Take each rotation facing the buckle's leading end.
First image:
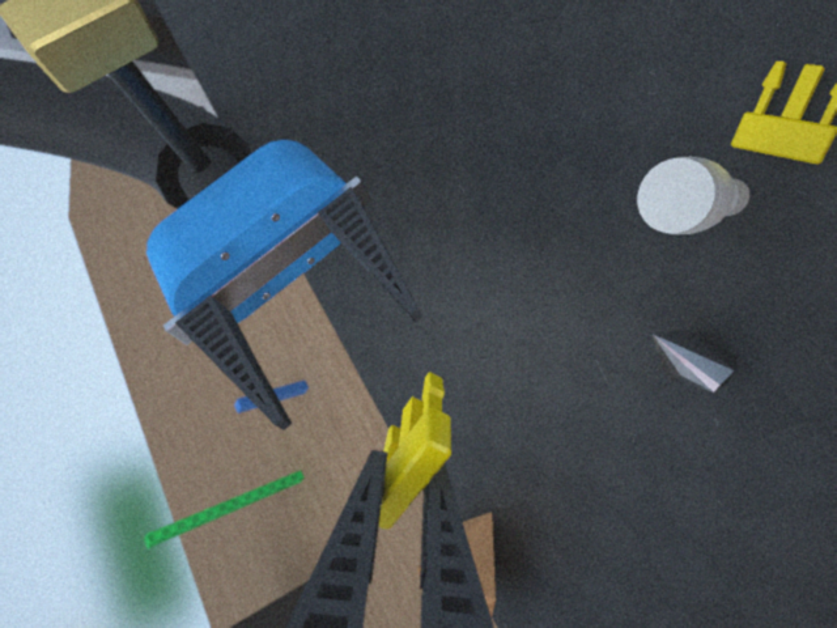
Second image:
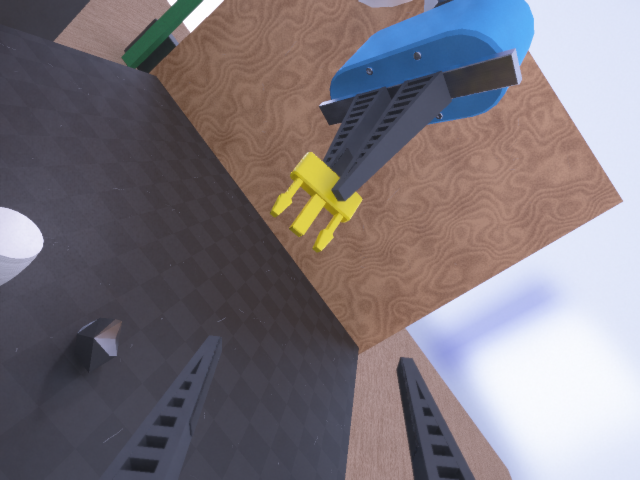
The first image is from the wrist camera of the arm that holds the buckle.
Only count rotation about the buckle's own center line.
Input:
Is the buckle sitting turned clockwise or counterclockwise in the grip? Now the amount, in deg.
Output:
23° counterclockwise
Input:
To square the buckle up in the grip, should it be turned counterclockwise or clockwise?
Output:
clockwise
